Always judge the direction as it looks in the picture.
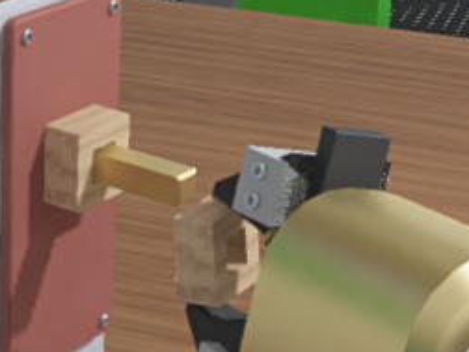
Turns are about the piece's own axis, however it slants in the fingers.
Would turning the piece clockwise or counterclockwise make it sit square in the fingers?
clockwise

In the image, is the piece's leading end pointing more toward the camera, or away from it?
away

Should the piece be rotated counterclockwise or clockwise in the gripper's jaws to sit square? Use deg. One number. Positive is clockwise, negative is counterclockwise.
14.6
